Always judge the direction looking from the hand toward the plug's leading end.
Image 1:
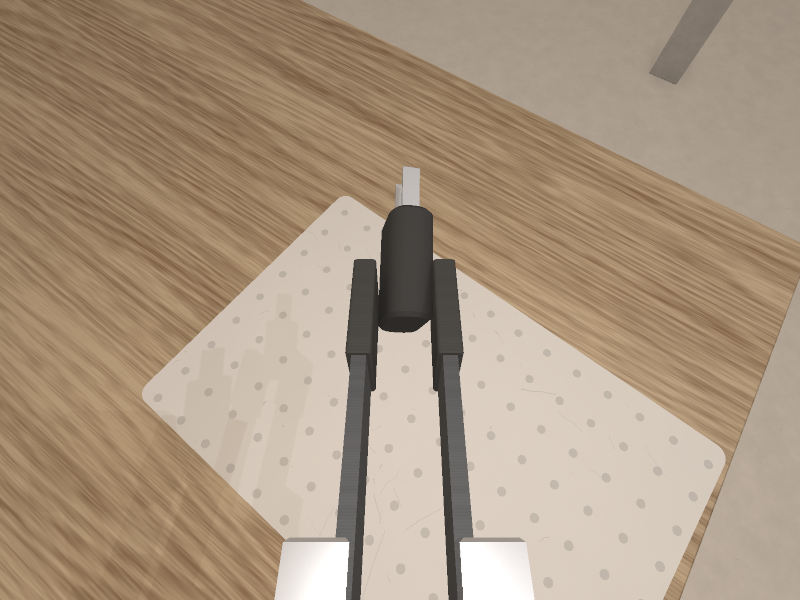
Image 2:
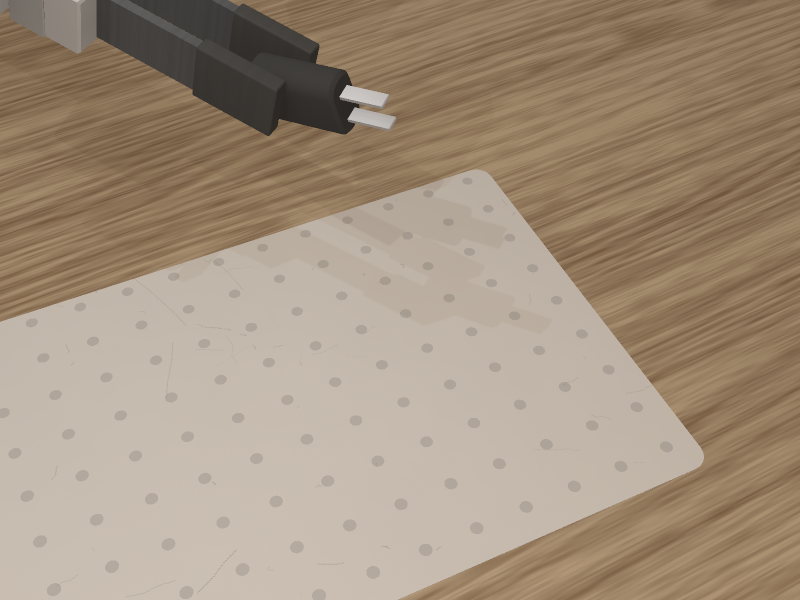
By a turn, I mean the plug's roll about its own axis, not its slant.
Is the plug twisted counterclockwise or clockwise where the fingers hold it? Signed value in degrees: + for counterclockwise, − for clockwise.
-12.9
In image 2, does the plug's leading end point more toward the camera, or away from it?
Toward
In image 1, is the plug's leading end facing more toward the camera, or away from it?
Away
